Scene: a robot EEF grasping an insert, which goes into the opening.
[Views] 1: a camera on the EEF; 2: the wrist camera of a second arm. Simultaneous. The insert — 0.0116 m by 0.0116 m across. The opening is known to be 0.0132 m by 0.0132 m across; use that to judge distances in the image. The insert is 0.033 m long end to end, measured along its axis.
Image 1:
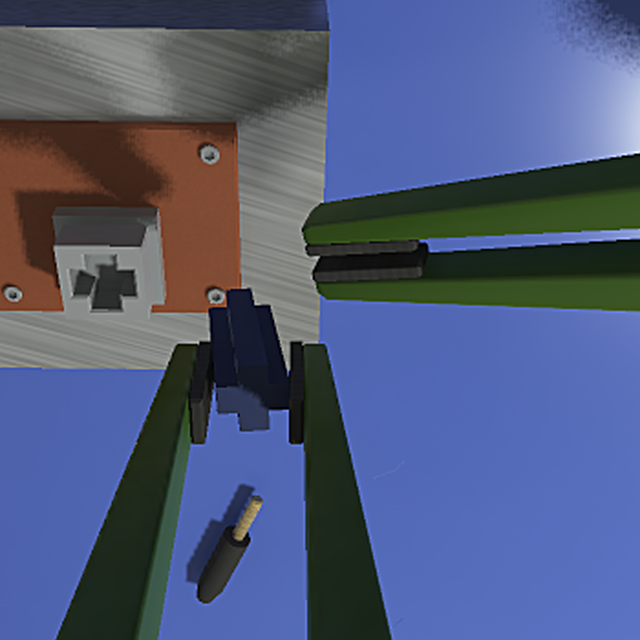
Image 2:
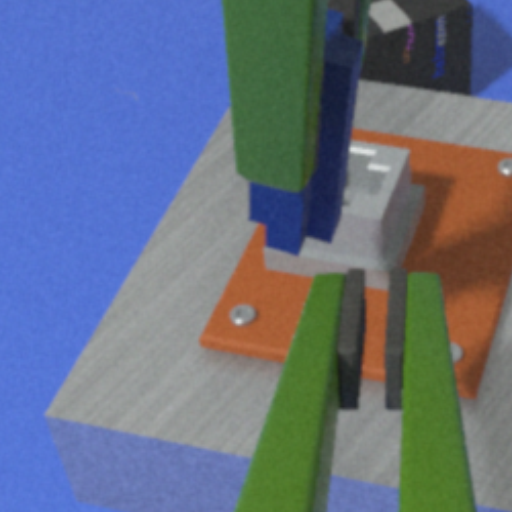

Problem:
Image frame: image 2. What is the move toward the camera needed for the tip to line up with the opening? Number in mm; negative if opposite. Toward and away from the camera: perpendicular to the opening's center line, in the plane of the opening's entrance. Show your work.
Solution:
Image 2: tip at (295, 219), opening at (343, 174)
Image 1: tip at (239, 317), opening at (102, 283)
Let g be the gap along the axis, d the offset away from image 2's camera, and s the offset to the right in image 2
s ≈ -7.6 mm
In image 2 it looks -5.5 mm out along the axis: 0.76 g + 0.64 d + 0.02 s = -5.5
In image 1 it looks 26.0 mm across the axis (right is positive): -0.73 d - 0.68 s = 26.0
Solving: g = 17.0 mm, d = -28.5 mm
Answer: -28.5

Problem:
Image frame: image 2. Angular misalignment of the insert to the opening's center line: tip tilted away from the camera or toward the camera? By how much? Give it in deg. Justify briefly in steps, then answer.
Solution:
Tip at (295, 219)
10 mm back along its center line: (298, 171)
If it were straight, that would be at (288, 162)
The difference has a component of 8.8 px toward the camera
At about 4.98 px/mm, that's 8.8 / 4.98 = 1.8 mm
Its tail end leans asin(1.8 / 10) = 10° that way, so its tip points away from the camera
Answer: 10 degrees away

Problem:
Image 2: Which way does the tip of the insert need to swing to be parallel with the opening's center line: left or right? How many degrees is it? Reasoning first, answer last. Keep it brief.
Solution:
Tip at (295, 219)
10 mm back along its center line: (298, 171)
If it were straight, that would be at (288, 162)
The difference has a component of 9.7 px right
At about 7.8 px/mm, that's 9.7 / 7.8 = 1.2 mm
Its tail end leans asin(1.2 / 10) = 7° that way, so its tip points left
Answer: 7 degrees right
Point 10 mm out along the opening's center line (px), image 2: (339, 125)
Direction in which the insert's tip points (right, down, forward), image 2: [-0.14, 0.56, 0.82]
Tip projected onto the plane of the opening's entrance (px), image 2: (305, 305)
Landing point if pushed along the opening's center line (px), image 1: (243, 272)

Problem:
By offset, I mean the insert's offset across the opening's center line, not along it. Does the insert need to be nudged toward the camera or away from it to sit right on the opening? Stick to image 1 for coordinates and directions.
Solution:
Away from it

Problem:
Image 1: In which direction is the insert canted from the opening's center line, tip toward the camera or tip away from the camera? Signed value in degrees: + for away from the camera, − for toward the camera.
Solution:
12

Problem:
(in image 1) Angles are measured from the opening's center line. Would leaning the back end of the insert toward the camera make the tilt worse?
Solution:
Yes
